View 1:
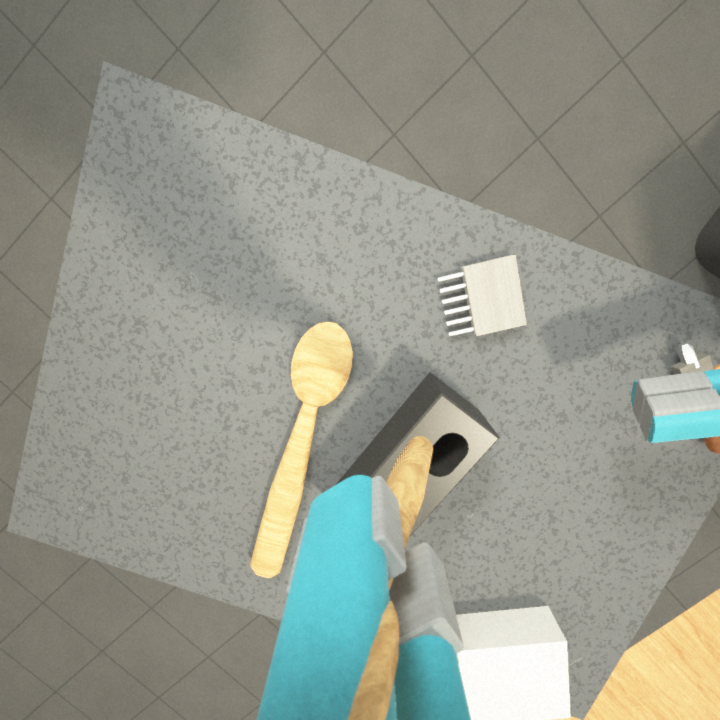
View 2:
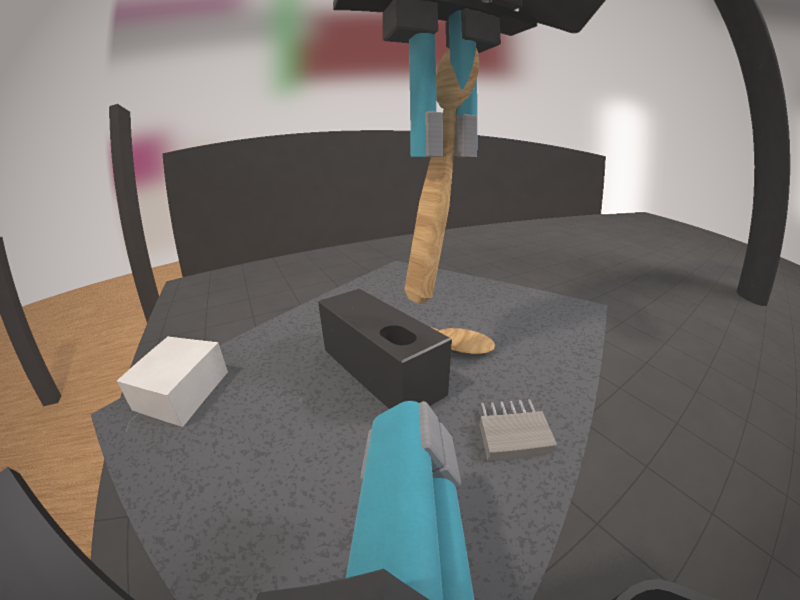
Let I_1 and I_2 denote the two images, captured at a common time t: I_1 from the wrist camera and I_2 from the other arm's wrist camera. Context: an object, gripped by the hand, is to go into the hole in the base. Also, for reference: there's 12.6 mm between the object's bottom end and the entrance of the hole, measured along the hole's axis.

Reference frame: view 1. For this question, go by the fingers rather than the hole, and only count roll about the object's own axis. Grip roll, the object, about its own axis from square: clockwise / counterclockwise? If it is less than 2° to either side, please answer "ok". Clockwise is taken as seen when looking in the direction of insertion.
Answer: Counterclockwise

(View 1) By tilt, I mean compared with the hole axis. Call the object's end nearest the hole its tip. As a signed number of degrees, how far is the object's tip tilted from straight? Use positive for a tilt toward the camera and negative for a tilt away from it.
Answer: -11°

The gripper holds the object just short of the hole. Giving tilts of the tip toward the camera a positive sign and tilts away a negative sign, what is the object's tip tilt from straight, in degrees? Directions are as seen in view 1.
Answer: -11°

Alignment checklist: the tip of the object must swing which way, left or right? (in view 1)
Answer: left

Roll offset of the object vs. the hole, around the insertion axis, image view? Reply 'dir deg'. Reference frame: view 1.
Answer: ccw 3

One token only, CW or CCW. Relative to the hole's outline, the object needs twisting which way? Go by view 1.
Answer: CW

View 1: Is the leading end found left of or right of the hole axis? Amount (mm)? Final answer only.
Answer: Left, 11 mm

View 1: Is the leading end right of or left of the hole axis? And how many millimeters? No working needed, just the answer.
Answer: Left, 11 mm

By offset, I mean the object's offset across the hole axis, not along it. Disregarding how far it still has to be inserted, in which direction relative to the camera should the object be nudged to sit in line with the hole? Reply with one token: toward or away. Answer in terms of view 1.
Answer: away

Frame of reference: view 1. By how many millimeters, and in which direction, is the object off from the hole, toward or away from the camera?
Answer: 10 mm toward the camera

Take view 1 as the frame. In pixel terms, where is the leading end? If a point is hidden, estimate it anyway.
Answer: (415, 453)

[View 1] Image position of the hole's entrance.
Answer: (445, 455)

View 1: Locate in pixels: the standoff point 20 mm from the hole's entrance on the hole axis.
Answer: (455, 478)

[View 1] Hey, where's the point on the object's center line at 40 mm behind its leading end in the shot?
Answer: (402, 491)

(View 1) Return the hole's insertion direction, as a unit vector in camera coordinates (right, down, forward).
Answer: [0.03, -0.21, 0.98]

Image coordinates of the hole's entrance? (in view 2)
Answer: (397, 334)

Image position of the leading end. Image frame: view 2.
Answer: (416, 300)

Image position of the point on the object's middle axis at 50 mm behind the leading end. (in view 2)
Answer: (434, 200)

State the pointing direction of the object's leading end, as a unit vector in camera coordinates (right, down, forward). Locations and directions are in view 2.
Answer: [-0.16, 0.95, 0.26]

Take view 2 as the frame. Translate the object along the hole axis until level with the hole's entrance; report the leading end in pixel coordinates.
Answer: (416, 322)

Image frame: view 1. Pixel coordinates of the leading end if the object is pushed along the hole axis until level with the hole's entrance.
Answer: (412, 439)

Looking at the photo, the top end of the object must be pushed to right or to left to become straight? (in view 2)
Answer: left

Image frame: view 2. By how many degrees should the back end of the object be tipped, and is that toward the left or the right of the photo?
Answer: 11°, toward the left.

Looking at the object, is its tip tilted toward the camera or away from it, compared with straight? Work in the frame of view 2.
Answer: toward
